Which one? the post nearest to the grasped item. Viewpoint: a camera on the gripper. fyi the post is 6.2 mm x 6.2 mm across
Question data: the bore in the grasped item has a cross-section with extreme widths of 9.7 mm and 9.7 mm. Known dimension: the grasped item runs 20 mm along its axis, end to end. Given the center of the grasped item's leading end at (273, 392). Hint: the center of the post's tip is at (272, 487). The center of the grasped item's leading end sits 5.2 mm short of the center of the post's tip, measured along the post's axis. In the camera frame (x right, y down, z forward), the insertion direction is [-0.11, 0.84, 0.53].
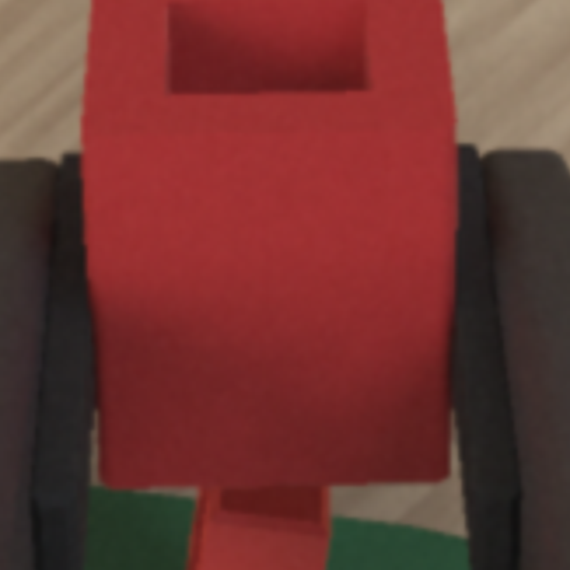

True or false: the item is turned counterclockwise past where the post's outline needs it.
True
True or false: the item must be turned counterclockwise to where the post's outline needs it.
False
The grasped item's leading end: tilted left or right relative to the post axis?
Right
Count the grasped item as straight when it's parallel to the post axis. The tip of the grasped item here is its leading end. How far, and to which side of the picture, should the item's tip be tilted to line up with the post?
8° to the left
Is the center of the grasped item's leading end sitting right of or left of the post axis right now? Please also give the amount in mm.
Left, 1 mm
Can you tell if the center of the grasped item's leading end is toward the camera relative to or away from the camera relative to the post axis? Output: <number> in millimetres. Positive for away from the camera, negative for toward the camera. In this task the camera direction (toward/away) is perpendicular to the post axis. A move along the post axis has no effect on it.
1
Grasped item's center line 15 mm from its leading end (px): (268, 134)
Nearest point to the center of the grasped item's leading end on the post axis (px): (285, 403)
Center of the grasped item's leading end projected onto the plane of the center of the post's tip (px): (260, 475)
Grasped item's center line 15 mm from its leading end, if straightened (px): (312, 136)
